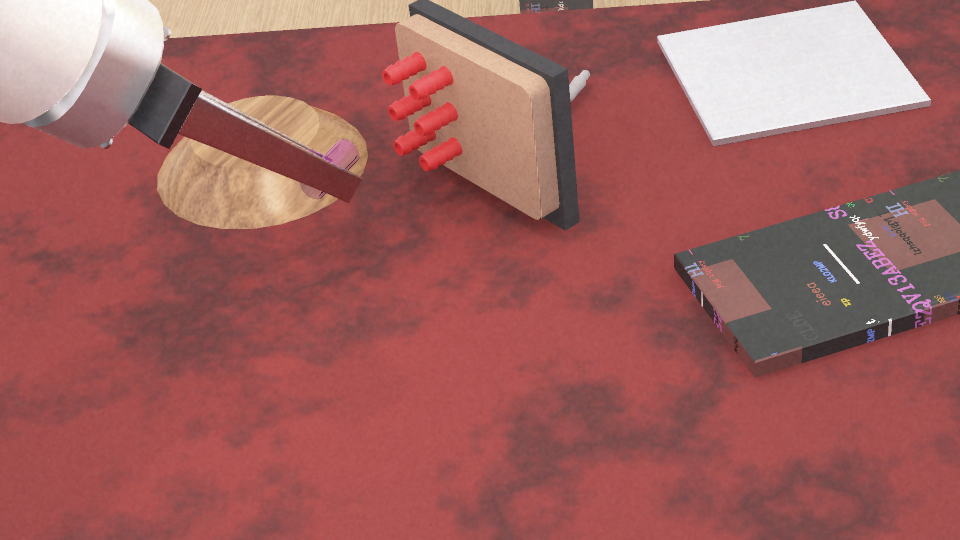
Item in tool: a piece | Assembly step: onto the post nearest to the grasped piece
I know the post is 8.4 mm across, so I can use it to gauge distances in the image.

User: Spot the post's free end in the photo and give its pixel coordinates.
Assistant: [392, 114]
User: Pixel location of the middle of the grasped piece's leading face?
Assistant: [348, 150]
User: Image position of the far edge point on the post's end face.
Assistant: [389, 115]
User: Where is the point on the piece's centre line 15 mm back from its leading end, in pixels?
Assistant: [328, 170]
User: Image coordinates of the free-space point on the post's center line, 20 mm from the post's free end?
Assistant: [354, 134]
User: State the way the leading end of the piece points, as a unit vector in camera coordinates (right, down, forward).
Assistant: [0.49, -0.59, 0.64]
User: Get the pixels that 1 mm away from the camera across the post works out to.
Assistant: 1.1
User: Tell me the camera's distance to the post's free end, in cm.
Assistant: 69.9 cm
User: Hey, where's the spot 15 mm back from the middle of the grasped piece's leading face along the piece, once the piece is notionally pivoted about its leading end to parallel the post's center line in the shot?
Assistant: [318, 166]
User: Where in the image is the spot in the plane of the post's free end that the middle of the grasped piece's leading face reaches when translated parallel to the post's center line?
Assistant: [397, 123]
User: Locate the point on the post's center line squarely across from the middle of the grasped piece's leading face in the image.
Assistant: [342, 140]
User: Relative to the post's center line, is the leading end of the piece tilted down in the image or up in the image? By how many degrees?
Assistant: up, 13 degrees
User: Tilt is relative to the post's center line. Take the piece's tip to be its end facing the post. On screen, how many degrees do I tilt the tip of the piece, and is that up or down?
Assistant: 13°, down
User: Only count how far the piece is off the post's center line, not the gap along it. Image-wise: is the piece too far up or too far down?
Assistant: Too far down
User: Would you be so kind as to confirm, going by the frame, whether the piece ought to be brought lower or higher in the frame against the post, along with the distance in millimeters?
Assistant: Higher, 5 mm
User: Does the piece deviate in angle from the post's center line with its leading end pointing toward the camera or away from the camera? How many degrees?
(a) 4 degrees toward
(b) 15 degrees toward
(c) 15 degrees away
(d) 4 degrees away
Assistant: c
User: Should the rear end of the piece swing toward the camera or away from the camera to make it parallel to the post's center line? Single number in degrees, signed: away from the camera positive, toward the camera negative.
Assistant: 15
